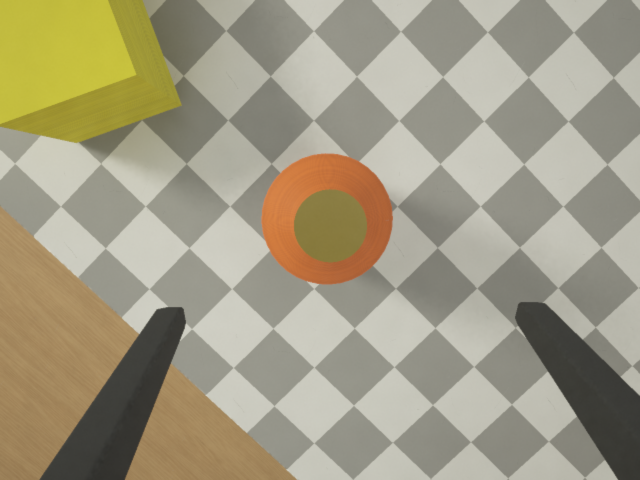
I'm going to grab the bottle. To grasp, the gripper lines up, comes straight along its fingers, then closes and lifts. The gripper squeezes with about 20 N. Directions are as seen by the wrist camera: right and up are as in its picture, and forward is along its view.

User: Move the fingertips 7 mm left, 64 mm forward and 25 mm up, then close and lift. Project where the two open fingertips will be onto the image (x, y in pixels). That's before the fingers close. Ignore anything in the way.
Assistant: (215, 231) and (430, 228)

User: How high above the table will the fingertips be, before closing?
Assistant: 109 mm

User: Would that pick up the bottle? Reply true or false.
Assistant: true

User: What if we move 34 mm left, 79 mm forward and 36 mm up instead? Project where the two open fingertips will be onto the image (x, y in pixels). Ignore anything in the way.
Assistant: (165, 208) and (364, 205)

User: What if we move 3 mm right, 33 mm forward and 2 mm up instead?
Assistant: (223, 295) and (483, 291)
